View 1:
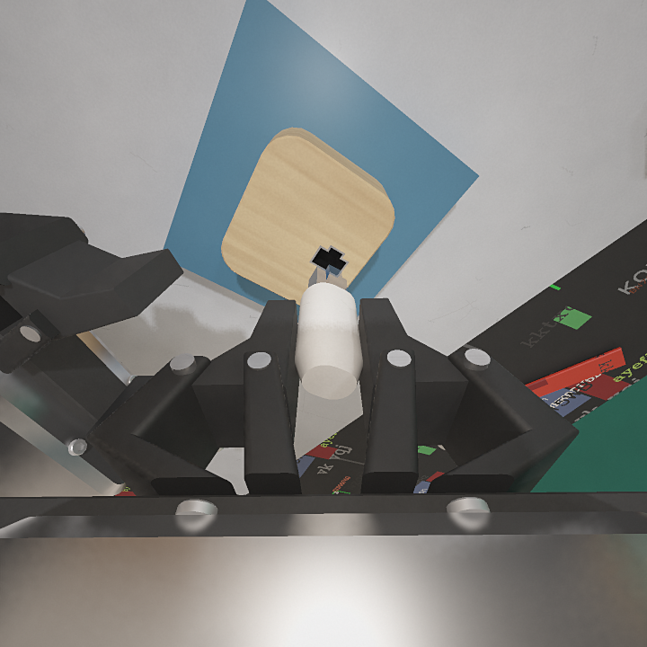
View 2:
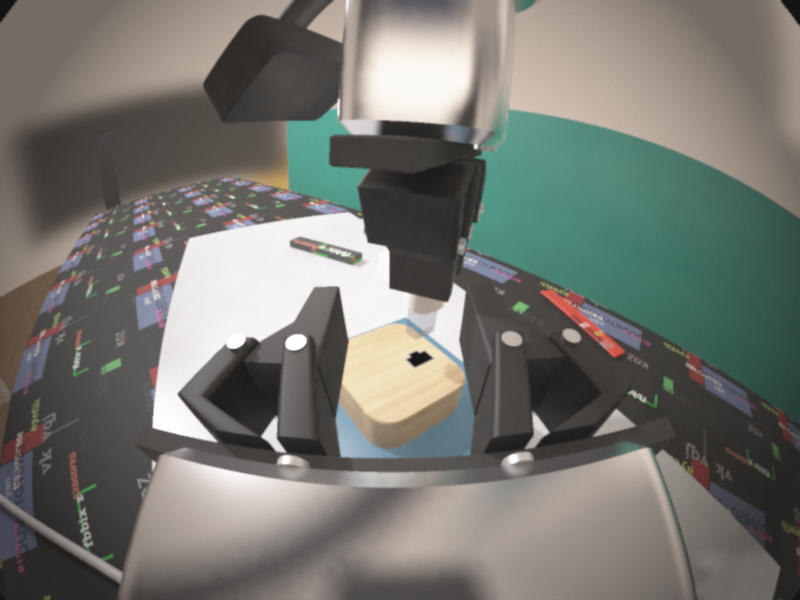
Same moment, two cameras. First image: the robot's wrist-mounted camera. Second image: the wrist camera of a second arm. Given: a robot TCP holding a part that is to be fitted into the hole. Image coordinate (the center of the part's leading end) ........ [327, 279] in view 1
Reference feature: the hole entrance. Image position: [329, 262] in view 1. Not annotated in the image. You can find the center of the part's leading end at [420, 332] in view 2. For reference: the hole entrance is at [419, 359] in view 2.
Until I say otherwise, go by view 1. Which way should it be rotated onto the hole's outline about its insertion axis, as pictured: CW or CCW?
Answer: CW
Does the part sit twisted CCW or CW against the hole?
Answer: It sits twisted 3° CCW.
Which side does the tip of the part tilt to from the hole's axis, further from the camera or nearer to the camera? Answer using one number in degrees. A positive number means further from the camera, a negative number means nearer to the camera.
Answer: 0
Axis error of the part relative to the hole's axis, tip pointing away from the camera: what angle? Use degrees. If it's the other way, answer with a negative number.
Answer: 0
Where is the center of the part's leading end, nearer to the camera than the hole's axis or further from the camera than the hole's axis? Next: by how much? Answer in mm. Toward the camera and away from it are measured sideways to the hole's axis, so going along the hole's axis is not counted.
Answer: Nearer, 2 mm
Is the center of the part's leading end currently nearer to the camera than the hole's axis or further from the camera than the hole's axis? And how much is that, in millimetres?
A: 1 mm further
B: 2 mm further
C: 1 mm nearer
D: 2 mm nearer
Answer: D
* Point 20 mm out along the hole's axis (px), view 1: [329, 289]
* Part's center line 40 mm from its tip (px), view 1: [328, 359]
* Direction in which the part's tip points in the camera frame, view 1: [0.00, -0.62, 0.79]
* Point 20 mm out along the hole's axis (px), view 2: [424, 325]
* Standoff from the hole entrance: 16 mm
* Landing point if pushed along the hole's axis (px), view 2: [416, 359]
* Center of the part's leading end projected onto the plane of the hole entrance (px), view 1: [327, 258]
